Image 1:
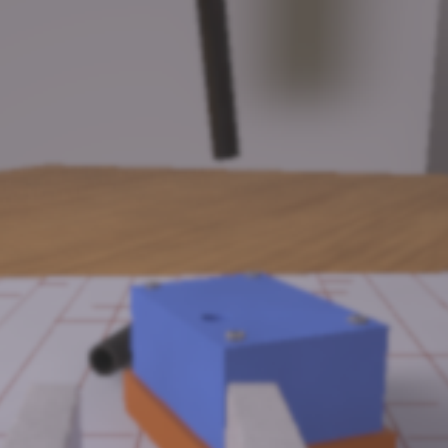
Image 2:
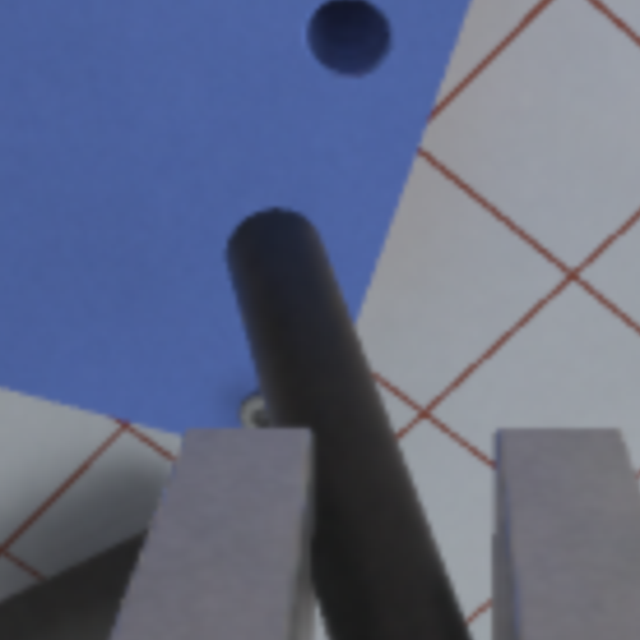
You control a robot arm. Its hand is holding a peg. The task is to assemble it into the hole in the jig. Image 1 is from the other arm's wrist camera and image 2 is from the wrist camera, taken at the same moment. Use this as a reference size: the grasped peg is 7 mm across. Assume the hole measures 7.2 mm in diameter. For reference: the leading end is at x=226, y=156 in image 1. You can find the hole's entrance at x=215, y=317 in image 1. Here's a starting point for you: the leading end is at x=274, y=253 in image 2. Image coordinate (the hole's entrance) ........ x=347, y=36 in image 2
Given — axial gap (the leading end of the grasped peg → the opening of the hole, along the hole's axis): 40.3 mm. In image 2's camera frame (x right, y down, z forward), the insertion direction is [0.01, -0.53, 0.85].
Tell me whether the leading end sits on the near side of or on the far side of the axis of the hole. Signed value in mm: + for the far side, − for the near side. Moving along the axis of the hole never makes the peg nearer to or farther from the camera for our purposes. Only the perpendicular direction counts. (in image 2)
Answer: 0
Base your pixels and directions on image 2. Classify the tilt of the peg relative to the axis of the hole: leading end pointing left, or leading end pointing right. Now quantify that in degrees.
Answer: 11° left
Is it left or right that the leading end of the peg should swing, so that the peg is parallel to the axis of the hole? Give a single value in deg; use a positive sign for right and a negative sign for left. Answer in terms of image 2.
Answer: 11
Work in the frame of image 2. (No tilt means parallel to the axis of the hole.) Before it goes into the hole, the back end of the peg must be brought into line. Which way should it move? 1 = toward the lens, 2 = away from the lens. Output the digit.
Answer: 2
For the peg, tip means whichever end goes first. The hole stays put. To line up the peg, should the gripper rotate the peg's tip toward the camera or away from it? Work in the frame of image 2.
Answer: Rotate the tip 5° toward the camera.
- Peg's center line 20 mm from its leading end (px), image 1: x=217, y=72
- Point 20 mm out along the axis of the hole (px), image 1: x=215, y=240
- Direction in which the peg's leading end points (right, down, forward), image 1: [0.14, 0.87, 0.47]
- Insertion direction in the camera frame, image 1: [0.03, 0.95, 0.32]
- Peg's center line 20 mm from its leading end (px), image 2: x=316, y=383
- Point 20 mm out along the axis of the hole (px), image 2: x=338, y=133
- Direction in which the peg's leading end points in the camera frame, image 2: [-0.18, -0.46, 0.87]
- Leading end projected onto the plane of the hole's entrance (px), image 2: x=303, y=37
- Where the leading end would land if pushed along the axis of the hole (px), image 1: x=226, y=314
